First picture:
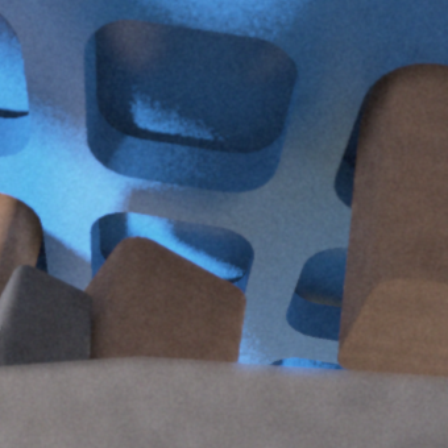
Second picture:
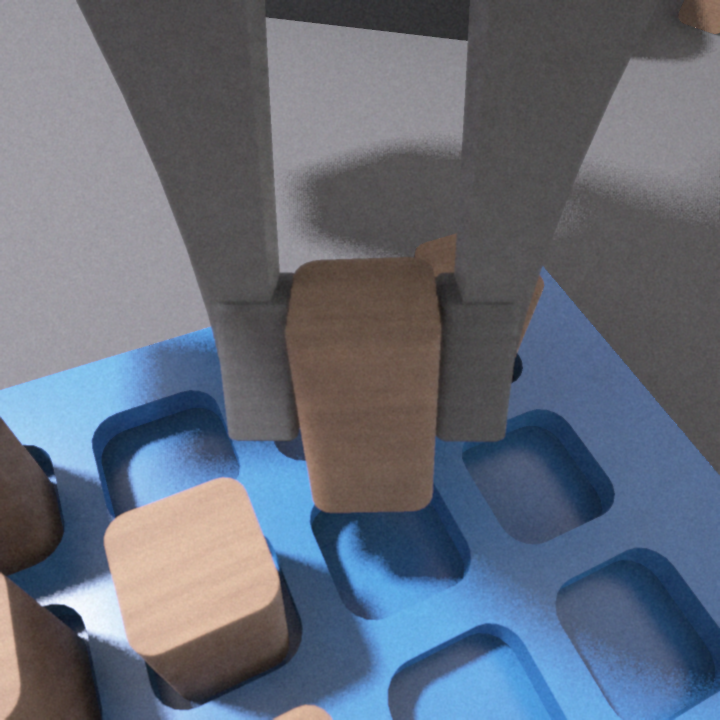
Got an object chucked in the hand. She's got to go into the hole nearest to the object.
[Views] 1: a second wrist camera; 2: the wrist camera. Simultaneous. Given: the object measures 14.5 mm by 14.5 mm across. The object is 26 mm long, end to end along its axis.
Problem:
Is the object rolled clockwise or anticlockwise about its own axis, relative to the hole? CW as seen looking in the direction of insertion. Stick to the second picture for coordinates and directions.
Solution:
Clockwise
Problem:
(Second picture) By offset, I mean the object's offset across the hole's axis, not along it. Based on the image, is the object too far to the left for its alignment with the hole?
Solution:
Yes
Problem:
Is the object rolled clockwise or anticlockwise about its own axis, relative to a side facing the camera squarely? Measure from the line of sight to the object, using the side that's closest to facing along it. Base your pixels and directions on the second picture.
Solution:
Clockwise
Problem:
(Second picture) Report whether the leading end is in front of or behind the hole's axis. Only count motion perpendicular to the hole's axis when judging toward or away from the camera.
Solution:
Behind
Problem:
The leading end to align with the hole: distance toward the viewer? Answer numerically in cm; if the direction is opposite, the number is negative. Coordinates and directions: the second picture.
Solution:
0.54
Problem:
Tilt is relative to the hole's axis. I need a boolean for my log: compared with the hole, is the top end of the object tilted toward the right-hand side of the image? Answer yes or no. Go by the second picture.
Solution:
no
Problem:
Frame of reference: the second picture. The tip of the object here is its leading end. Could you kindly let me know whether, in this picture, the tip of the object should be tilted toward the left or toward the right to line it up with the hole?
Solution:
The tip should be tilted toward the left.
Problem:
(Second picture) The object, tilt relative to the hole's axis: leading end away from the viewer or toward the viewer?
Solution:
Toward
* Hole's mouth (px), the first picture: (168,270)
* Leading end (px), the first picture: (158,305)
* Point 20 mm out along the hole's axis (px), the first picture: (138,427)
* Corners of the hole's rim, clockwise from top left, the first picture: (88,206), (260,233), (236,324), (92,301)
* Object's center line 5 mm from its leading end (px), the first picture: (150,341)
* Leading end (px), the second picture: (371,462)
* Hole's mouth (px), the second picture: (389,536)
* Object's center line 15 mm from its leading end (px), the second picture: (367,377)
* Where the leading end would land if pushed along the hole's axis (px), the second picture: (367,493)
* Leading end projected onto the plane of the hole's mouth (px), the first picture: (172,233)
